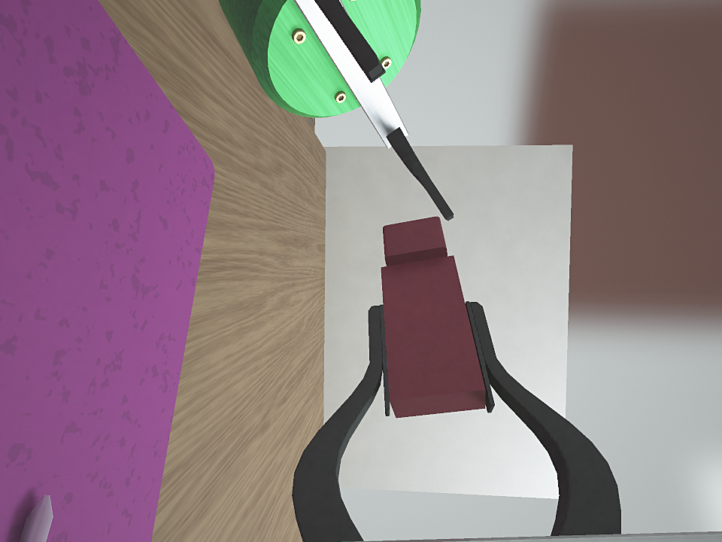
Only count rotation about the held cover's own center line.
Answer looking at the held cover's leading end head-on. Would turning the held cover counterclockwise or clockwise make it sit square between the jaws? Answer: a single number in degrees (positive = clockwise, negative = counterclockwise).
-10.1
